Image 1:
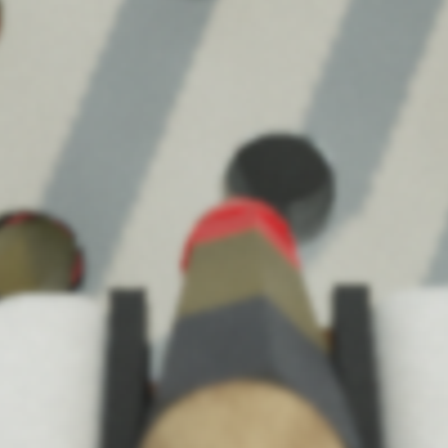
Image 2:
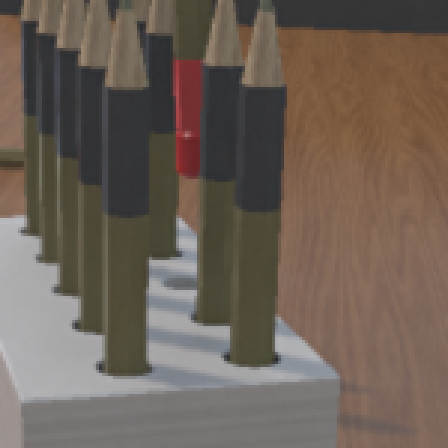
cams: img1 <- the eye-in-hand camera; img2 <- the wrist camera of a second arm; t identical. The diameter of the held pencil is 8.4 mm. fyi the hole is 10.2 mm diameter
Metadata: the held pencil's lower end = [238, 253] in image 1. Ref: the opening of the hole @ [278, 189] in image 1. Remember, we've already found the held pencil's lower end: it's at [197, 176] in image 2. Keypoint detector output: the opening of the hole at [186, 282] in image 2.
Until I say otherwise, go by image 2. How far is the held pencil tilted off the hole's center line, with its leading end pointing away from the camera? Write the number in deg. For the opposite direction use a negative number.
-3
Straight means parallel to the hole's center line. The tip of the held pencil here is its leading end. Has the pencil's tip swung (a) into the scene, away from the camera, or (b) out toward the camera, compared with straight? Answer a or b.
b
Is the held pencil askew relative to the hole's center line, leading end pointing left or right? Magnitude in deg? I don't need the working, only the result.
right, 3°
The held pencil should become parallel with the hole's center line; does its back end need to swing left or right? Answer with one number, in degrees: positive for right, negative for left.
+3
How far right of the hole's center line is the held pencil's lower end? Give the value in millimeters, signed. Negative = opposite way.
+1.9
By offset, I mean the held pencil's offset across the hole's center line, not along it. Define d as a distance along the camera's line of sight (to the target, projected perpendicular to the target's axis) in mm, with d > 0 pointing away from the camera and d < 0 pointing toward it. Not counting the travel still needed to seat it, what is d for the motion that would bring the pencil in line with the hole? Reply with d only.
2.5
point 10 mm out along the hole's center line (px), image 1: [275, 204]
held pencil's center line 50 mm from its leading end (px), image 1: [240, 353]
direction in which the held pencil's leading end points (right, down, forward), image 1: [-0.02, -0.01, 1.00]
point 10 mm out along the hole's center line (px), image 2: [187, 237]
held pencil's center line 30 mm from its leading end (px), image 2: [193, 26]
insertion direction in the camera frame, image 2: [-0.04, 0.93, 0.37]
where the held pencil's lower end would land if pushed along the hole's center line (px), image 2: [194, 286]
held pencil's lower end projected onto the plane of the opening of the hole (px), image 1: [251, 212]
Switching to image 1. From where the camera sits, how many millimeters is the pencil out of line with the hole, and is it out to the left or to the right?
2.4 mm, to the left
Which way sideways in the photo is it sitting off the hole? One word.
left
